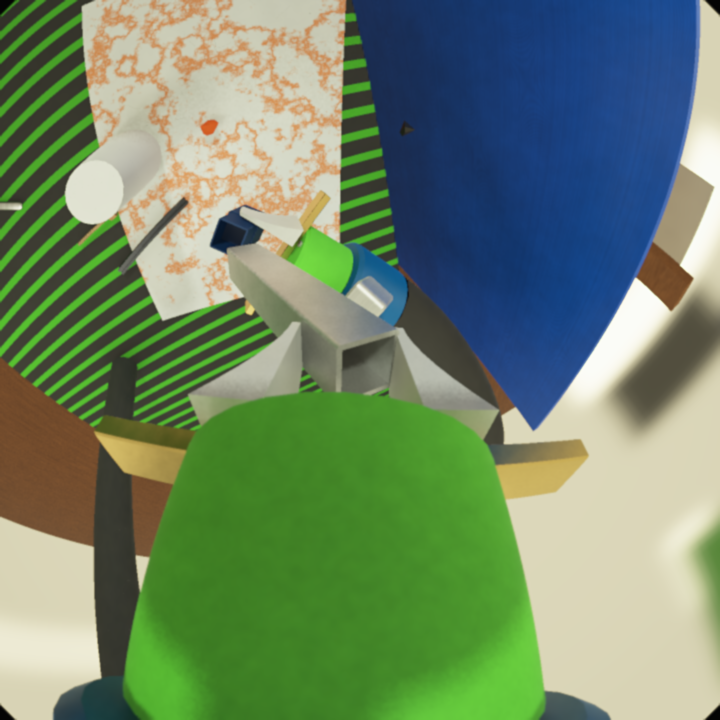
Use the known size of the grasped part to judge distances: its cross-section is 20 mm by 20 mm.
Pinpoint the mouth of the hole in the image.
(228, 238)
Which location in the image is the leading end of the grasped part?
(244, 261)
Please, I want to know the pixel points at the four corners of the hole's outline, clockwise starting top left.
(220, 219), (246, 230), (235, 257), (210, 245)
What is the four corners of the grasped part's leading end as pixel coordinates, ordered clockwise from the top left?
(226, 248), (258, 243), (260, 274), (229, 280)
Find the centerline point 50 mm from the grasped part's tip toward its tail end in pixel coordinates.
(270, 284)
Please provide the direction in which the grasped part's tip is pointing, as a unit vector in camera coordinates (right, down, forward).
[-0.56, -0.48, 0.68]
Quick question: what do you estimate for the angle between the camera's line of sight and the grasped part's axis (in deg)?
19°
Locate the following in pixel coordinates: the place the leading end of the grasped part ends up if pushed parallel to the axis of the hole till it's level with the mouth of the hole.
(254, 251)
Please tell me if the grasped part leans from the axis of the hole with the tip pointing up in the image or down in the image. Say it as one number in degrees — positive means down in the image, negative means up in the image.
0
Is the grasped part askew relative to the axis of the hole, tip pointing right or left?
Left
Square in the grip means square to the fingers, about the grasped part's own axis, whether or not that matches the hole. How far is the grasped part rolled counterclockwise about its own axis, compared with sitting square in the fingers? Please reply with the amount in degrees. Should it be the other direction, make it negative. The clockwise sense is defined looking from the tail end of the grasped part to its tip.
1
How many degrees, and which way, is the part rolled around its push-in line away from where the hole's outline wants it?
26° counterclockwise.
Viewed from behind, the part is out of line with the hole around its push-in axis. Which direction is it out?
Counterclockwise
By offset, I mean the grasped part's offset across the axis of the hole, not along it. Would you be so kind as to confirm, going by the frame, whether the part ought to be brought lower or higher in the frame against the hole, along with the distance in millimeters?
Higher, 11 mm
